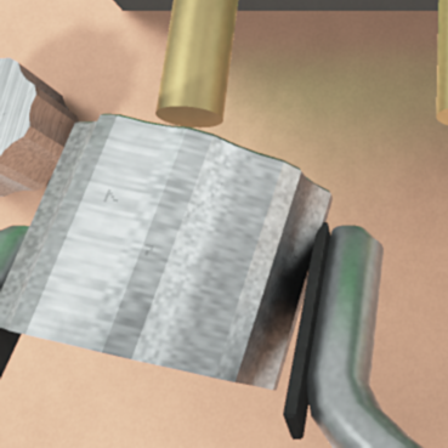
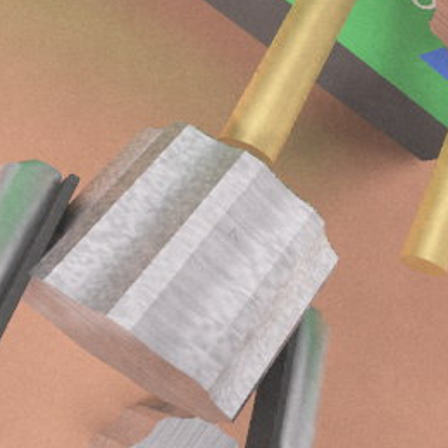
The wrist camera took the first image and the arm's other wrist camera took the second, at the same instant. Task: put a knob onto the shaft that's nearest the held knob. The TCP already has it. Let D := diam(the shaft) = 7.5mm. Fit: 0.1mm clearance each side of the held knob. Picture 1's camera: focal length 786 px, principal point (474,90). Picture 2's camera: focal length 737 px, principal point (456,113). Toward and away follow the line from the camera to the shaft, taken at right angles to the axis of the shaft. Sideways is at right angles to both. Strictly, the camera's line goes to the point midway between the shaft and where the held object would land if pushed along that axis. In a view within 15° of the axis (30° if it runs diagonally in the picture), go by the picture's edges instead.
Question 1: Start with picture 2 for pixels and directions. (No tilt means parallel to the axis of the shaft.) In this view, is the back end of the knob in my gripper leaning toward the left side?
Yes

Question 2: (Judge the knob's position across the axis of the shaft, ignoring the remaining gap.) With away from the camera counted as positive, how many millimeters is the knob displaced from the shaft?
2 mm

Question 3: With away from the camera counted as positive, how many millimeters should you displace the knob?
-2 mm

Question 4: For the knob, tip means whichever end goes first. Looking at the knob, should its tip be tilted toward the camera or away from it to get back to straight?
toward

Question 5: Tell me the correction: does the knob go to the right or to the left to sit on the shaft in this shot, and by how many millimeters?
To the left, 2 millimeters

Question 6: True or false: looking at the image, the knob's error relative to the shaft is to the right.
True

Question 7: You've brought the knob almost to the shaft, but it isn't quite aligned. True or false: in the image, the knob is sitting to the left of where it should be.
False
